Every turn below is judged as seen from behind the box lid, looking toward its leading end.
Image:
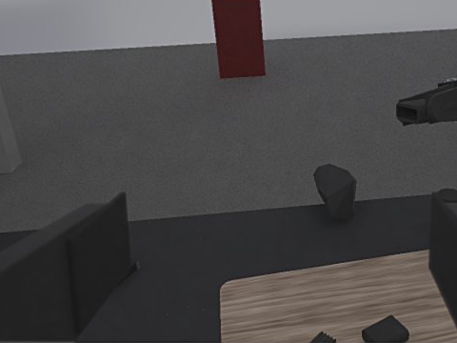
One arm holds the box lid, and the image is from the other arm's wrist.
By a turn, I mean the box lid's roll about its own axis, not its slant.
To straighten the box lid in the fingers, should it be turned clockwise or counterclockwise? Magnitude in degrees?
Clockwise, 10.8°
